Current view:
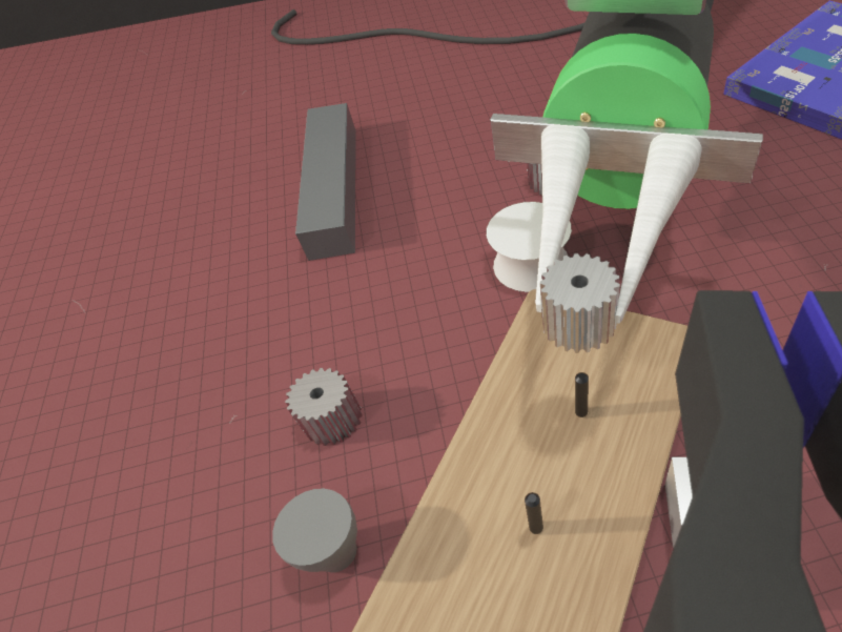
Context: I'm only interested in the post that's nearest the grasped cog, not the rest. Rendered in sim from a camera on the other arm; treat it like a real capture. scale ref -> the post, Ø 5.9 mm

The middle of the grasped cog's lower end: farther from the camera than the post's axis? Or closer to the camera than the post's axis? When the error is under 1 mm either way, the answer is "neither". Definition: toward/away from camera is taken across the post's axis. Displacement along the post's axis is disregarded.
farther
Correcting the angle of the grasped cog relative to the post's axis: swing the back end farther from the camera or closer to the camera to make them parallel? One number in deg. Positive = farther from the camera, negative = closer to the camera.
0.0
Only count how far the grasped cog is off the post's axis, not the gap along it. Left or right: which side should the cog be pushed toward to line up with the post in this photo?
right
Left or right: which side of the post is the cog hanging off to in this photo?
left
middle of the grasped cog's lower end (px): [579, 323]
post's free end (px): [581, 376]
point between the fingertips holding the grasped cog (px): [577, 313]
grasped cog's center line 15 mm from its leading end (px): [579, 298]
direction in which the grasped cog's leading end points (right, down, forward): [0.07, 0.61, 0.79]
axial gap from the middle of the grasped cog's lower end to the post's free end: 29.6 mm
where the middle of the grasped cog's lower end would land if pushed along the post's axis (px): [579, 368]
